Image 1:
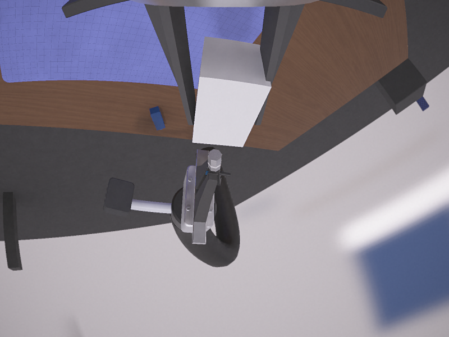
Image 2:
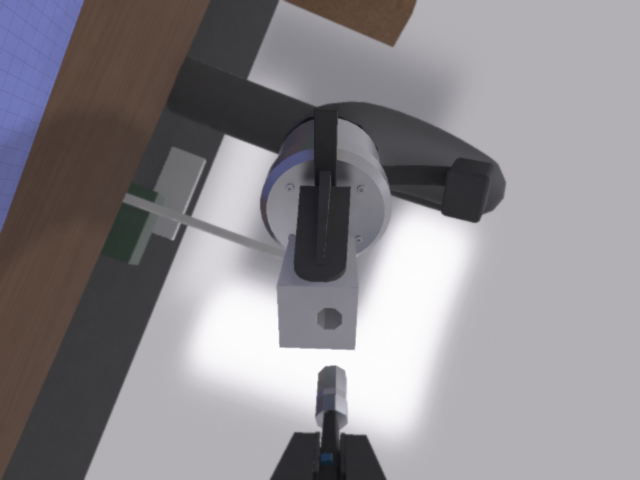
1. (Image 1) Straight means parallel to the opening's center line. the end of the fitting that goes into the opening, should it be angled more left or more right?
right

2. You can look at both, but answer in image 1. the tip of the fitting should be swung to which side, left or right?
right

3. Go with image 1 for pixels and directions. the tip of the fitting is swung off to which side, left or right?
left

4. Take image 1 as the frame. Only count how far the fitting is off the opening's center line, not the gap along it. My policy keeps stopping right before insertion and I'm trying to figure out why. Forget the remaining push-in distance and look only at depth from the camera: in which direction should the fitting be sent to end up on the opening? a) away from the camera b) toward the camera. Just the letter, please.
a

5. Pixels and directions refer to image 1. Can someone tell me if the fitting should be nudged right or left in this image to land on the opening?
It should be nudged left.

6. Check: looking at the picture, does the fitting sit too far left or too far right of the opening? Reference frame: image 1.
Too far right
